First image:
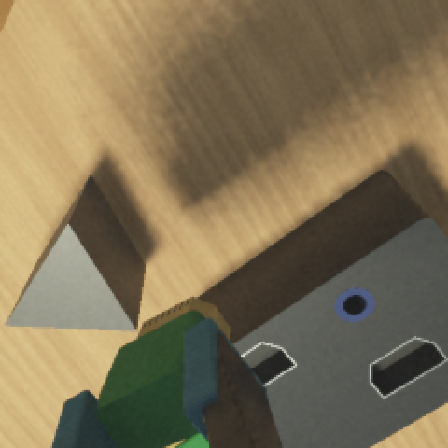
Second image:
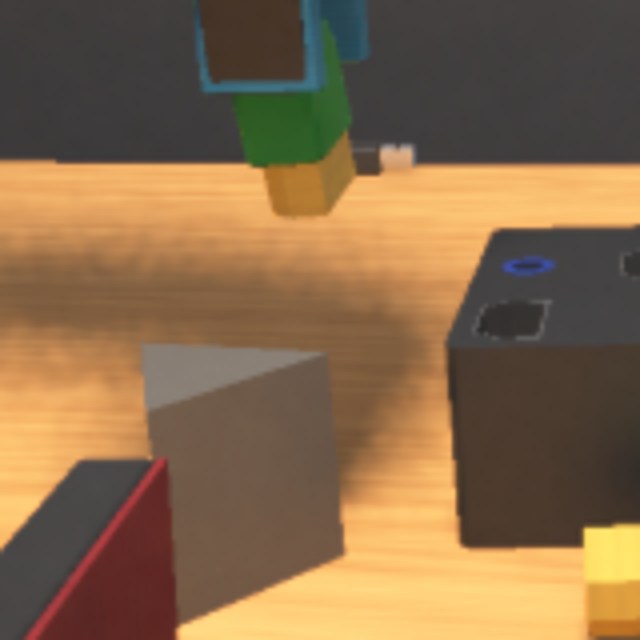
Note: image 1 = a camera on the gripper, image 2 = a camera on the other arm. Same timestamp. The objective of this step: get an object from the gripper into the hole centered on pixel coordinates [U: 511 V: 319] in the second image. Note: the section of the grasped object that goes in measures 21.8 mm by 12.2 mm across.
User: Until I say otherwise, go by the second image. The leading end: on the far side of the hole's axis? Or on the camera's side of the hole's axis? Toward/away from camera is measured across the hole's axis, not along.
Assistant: far side
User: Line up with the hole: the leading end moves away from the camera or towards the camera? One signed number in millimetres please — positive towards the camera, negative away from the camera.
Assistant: 9.4
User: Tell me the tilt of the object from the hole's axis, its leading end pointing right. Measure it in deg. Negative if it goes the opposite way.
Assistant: 7
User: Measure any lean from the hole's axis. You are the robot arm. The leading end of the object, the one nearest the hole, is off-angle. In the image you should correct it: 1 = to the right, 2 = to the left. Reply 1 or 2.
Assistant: 2
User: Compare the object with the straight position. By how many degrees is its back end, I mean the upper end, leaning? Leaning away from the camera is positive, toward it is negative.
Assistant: -5°
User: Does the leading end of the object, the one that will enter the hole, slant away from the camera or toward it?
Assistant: away
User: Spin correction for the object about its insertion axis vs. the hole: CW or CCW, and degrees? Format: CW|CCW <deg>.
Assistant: CCW 4
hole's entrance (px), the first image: (254,370)
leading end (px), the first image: (181,327)
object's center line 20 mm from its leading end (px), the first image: (167,376)
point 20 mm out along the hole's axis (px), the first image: (261,414)
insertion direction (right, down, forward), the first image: [0.00, -0.37, 0.93]
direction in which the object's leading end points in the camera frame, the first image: [0.15, -0.36, 0.92]
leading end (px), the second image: (313,198)
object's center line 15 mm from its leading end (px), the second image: (297,127)
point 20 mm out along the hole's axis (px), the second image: (505,222)
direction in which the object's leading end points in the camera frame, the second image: [0.14, 0.91, 0.39]
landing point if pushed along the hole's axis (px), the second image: (324,319)
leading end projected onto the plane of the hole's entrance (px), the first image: (182,279)
